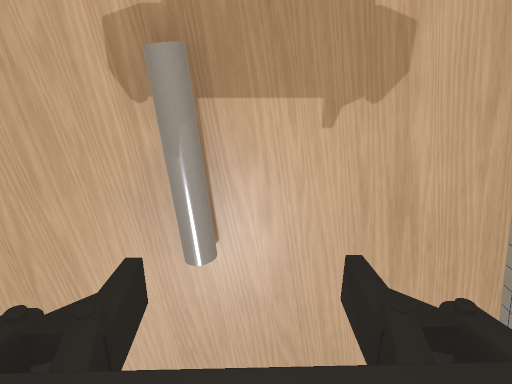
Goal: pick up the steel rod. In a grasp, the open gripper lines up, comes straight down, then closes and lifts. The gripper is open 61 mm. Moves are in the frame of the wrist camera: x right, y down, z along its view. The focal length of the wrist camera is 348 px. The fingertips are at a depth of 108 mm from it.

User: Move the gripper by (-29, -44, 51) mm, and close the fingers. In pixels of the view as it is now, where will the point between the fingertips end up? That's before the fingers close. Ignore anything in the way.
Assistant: (185, 154)

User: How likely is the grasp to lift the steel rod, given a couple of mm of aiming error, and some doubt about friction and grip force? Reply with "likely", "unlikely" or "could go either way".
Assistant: likely
